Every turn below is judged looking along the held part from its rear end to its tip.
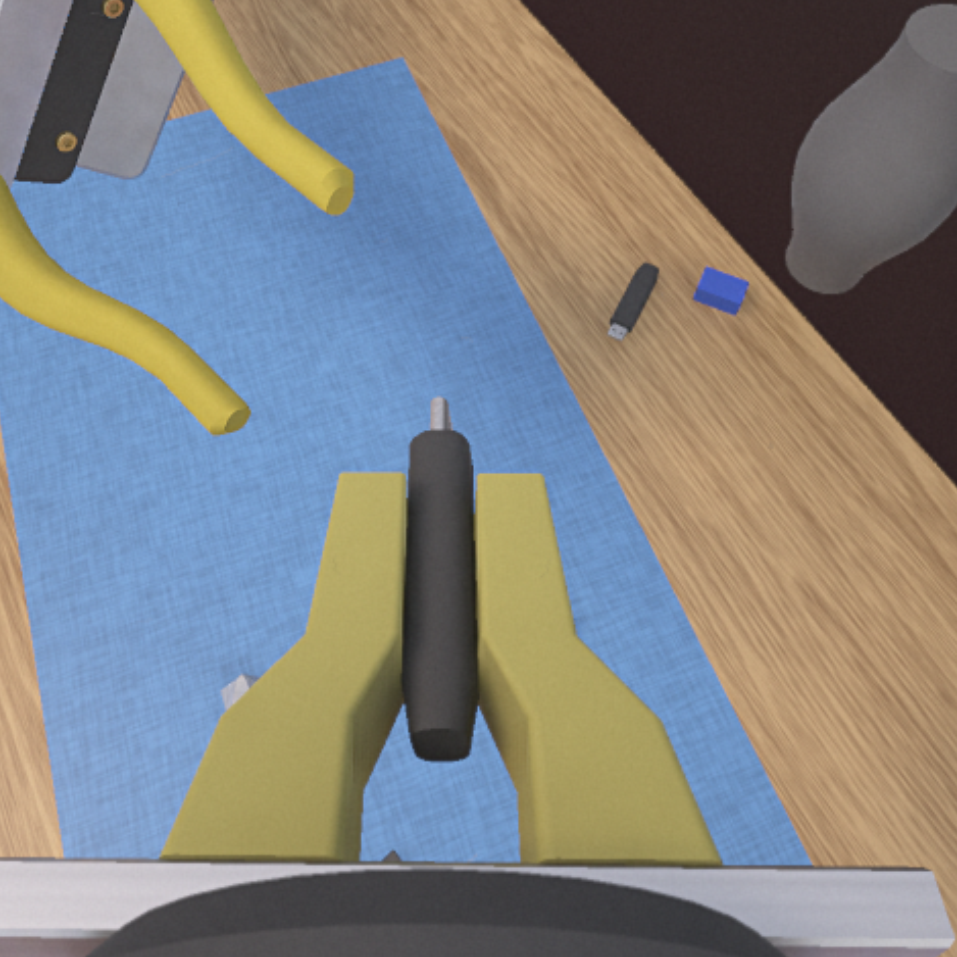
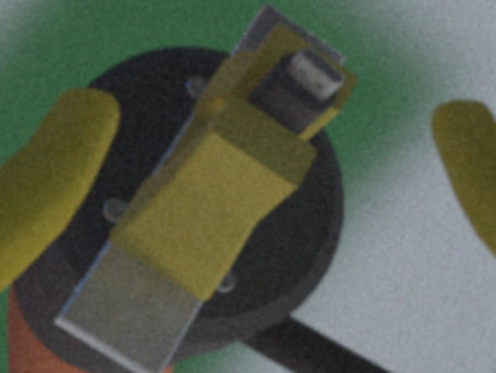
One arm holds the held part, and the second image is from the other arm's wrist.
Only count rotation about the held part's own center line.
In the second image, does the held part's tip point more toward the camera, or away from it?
Toward
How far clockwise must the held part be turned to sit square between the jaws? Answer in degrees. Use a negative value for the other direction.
+7
